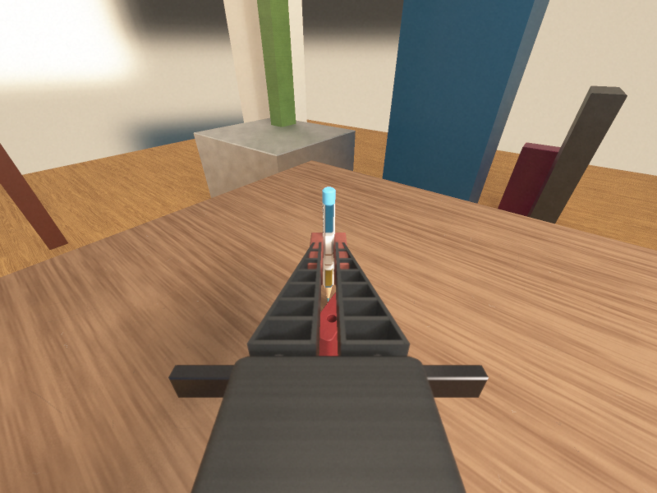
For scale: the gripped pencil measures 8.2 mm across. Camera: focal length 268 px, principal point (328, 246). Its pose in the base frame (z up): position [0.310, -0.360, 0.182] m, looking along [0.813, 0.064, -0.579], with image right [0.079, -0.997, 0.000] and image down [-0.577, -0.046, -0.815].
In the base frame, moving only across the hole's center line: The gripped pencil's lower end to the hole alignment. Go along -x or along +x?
-x
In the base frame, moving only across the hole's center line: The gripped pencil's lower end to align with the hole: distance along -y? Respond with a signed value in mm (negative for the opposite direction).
+3.5
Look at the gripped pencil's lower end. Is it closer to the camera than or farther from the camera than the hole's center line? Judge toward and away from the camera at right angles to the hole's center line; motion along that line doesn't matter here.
Farther
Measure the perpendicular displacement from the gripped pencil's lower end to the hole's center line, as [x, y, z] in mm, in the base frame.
[-2.6, -3.5, 0.0]
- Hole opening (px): (331, 318)
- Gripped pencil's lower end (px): (328, 301)
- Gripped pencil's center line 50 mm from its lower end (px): (328, 253)
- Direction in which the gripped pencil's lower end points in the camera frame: [-0.01, 0.81, 0.58]
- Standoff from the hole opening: 18.5 mm
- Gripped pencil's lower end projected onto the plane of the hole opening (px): (328, 315)
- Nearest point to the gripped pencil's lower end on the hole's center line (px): (331, 303)
